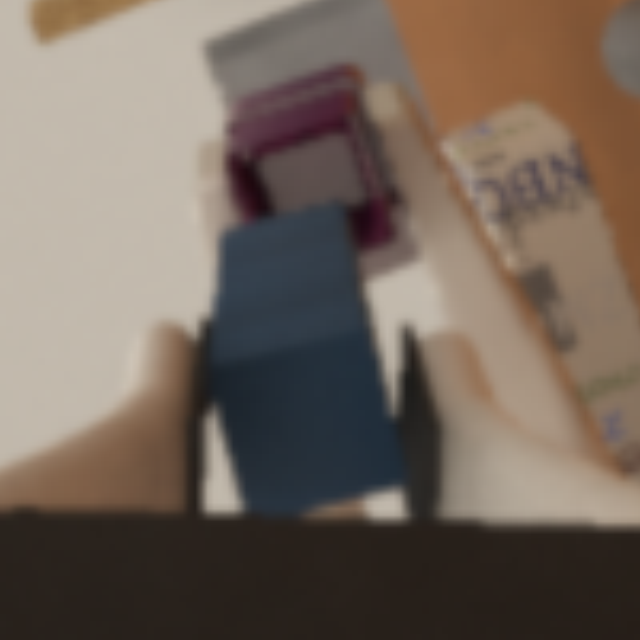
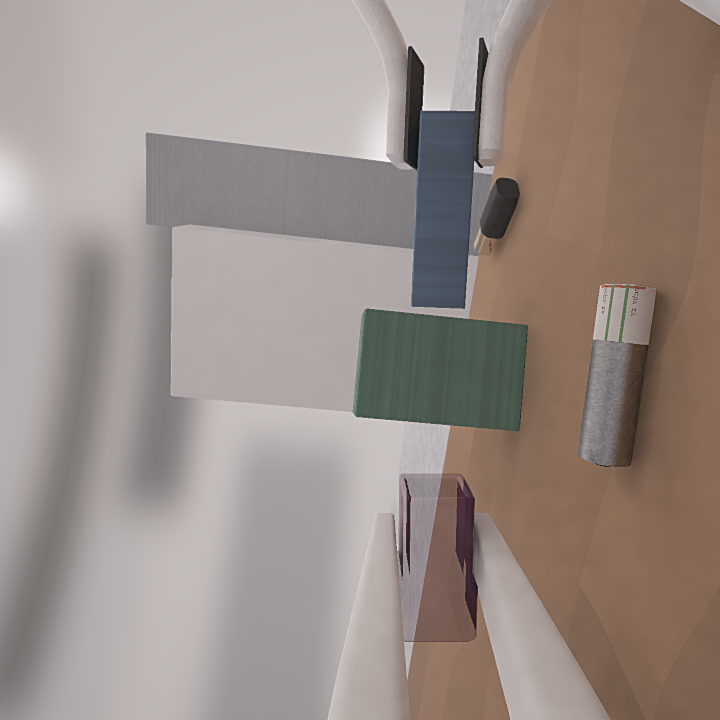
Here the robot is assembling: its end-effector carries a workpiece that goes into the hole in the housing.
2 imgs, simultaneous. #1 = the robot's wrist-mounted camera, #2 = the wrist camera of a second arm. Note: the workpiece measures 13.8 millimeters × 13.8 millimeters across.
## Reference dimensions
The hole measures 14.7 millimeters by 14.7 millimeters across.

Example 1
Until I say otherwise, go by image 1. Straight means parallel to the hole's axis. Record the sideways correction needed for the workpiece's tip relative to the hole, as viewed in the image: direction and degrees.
Right, 2°

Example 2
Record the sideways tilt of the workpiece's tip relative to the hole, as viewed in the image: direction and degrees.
Left, 2°
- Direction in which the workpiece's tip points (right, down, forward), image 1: [0.01, -0.14, 0.99]
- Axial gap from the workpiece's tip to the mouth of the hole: 49 mm
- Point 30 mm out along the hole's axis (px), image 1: [308, 254]
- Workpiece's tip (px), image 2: [436, 306]
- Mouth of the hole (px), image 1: [310, 199]

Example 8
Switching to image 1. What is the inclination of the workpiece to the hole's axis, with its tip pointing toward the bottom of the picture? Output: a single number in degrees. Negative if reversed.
0
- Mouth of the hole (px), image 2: [435, 485]
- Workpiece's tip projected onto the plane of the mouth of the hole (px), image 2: [433, 481]
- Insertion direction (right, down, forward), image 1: [0.04, -0.14, 0.99]
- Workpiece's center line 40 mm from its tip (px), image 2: [445, 151]
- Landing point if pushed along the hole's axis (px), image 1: [303, 181]
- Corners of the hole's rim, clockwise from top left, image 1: [241, 166], [345, 131], [379, 233], [276, 266]

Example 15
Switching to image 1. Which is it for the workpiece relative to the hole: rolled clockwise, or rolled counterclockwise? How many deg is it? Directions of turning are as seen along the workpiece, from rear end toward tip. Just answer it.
Clockwise, 4°

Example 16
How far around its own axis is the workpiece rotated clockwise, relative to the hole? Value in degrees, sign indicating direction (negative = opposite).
+4
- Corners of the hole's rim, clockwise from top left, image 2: [406, 475], [456, 475], [466, 495], [410, 495]
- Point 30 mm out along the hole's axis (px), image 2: [437, 378]

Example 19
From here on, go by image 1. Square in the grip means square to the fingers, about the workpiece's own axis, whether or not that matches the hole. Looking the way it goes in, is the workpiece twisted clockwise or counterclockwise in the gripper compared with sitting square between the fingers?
It's twisted counterclockwise in the gripper.

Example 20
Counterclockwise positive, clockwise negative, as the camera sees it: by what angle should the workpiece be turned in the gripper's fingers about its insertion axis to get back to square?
-16°

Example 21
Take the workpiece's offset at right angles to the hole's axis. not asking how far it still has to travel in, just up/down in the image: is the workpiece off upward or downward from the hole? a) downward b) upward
b

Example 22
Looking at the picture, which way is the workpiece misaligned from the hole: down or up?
Up
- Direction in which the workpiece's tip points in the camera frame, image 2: [-0.03, 0.99, 0.15]
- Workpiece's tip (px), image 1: [296, 275]

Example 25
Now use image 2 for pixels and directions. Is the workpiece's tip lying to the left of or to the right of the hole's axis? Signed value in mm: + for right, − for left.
0
